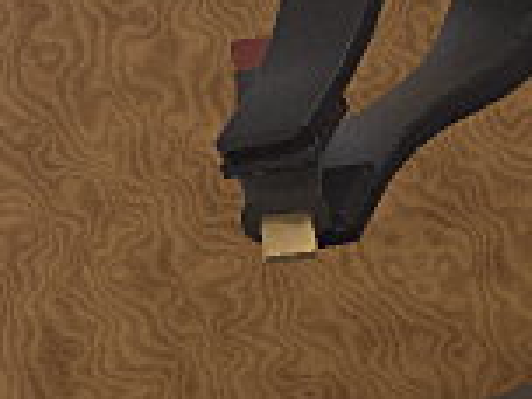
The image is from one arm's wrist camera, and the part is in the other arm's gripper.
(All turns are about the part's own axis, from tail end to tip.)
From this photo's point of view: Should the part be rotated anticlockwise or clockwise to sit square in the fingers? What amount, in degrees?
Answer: anticlockwise, 17 deg
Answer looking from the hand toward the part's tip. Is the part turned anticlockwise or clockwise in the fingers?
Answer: anticlockwise
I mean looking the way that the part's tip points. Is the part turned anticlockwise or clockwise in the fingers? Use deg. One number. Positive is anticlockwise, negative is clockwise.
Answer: 17
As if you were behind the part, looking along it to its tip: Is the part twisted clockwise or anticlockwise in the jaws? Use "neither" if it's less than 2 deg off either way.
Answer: anticlockwise
